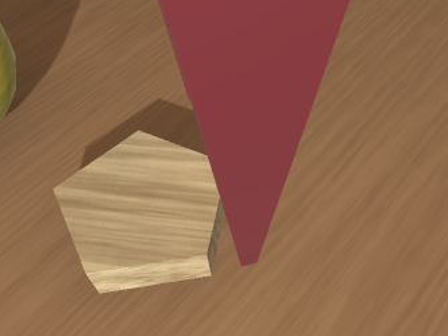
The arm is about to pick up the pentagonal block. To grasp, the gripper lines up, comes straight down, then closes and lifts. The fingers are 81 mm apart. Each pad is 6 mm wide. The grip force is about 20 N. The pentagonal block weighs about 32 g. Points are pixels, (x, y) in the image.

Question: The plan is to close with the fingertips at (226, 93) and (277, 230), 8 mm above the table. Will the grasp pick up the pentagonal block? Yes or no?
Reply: No
